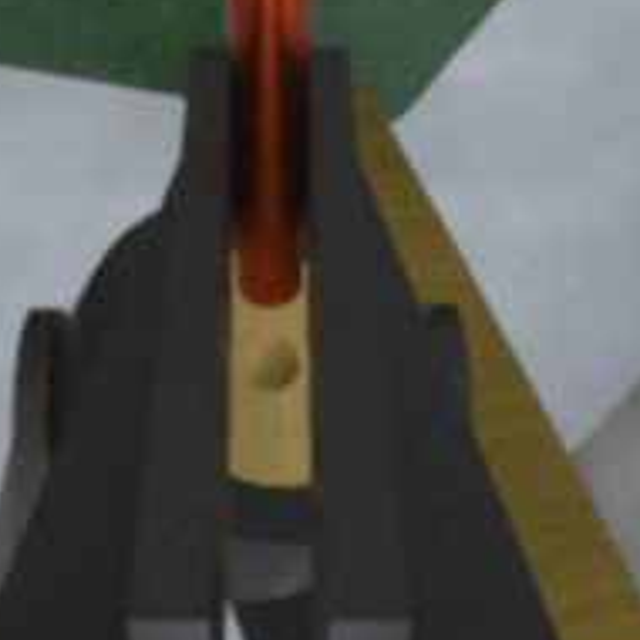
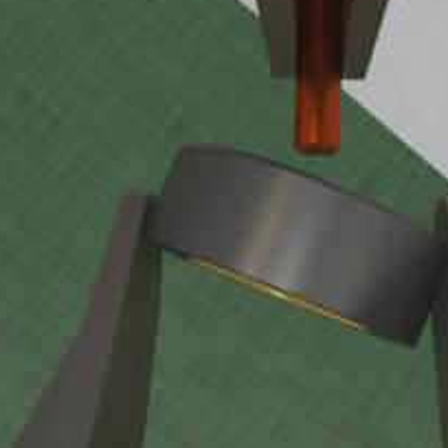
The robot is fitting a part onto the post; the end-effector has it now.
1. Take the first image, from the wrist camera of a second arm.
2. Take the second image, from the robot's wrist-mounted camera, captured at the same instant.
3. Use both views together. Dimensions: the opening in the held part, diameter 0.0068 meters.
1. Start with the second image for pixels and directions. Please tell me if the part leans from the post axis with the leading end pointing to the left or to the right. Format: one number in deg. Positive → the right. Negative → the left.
21
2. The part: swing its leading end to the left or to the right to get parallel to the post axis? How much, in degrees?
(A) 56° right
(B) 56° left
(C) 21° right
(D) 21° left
D
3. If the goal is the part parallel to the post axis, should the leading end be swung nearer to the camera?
No
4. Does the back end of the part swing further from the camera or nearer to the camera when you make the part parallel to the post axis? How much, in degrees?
2° nearer
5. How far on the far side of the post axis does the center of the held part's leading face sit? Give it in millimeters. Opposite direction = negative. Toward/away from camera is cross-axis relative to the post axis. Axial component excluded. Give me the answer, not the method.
-3.9
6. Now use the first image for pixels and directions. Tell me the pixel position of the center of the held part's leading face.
(267, 359)
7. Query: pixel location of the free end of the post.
(269, 282)
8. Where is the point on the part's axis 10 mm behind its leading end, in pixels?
(232, 402)
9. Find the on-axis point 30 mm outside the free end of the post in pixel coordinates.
(269, 432)
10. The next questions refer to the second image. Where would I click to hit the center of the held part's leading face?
(315, 200)
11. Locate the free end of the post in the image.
(317, 151)
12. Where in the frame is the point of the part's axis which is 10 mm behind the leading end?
(287, 271)
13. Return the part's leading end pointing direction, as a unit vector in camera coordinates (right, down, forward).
[0.37, -0.92, 0.12]
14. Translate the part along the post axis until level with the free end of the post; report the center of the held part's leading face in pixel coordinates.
(316, 144)
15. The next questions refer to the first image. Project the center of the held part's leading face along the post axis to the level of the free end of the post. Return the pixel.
(267, 317)
